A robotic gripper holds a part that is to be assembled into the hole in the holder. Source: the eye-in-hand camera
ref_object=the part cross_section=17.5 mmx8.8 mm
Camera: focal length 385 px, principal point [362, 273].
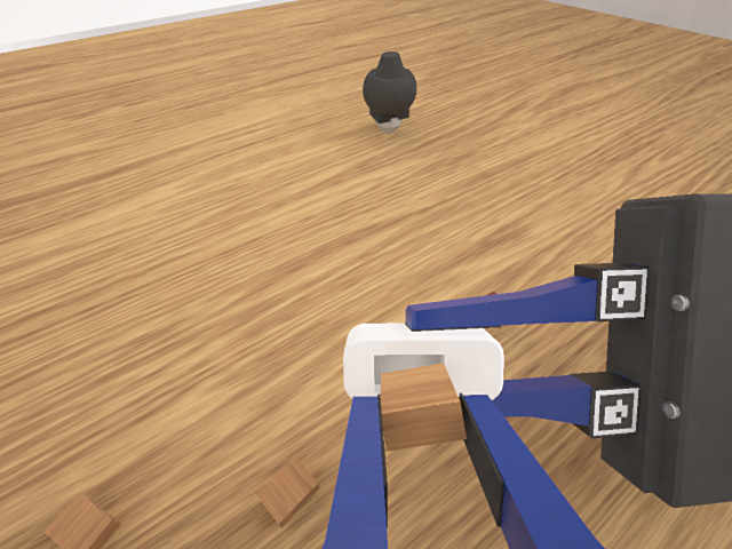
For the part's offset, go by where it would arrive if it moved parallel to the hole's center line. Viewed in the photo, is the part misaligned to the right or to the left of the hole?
Right
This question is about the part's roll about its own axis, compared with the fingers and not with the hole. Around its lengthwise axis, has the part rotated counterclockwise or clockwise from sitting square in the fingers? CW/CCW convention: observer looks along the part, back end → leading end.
counterclockwise
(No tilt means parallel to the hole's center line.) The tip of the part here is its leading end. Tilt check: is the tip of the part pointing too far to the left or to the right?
right
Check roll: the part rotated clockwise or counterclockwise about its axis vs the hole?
counterclockwise
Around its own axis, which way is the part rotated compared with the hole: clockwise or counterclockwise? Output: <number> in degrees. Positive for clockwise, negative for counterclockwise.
-11
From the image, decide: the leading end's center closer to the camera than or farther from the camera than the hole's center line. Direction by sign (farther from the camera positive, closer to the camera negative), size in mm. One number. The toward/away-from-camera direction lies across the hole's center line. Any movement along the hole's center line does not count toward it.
1
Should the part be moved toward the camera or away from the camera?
toward the camera
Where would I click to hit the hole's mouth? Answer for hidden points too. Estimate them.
[409, 373]
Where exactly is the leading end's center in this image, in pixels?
[415, 383]
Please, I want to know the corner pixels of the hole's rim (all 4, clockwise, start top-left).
[373, 354], [444, 354], [444, 392], [374, 392]
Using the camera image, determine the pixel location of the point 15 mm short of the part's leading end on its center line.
[419, 408]
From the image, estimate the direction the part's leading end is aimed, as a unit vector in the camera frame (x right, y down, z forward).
[0.06, -0.12, 0.99]
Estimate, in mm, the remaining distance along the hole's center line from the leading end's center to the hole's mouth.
4 mm
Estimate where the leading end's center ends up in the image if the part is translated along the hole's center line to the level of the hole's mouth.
[413, 377]
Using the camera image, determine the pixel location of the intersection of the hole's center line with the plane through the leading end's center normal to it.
[410, 379]
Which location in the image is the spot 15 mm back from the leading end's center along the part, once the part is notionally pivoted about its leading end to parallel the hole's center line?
[422, 408]
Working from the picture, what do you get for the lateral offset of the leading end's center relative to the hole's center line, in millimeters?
2
